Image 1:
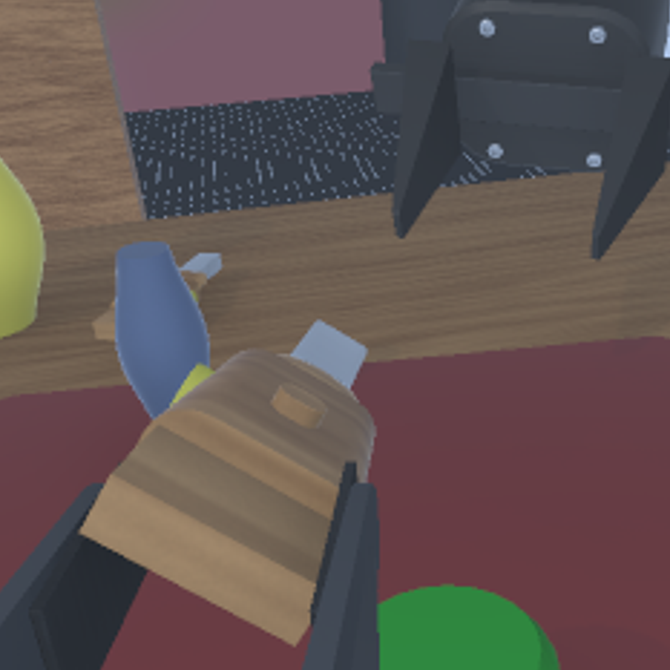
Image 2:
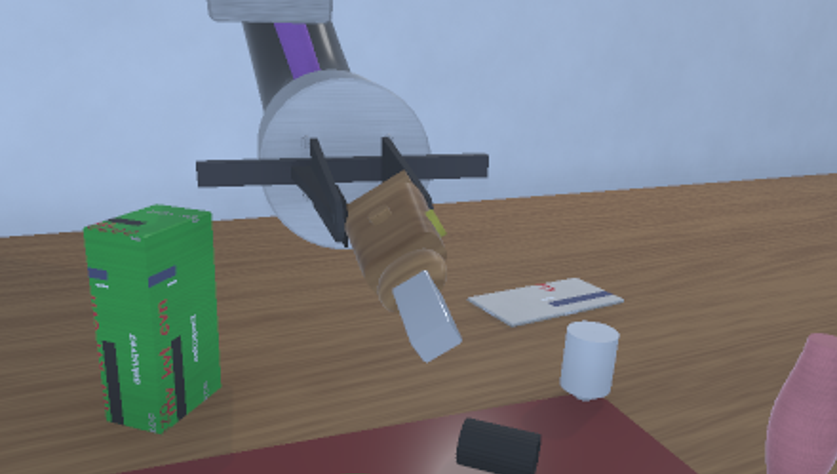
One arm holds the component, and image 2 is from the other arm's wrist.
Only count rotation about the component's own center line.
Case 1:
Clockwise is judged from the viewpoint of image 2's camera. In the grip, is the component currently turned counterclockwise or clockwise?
Counterclockwise

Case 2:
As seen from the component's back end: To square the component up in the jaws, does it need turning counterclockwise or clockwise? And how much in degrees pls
Counterclockwise, 32°

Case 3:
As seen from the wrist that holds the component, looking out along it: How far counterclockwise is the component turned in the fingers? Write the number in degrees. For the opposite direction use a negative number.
-32

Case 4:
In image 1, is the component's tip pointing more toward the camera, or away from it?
Away
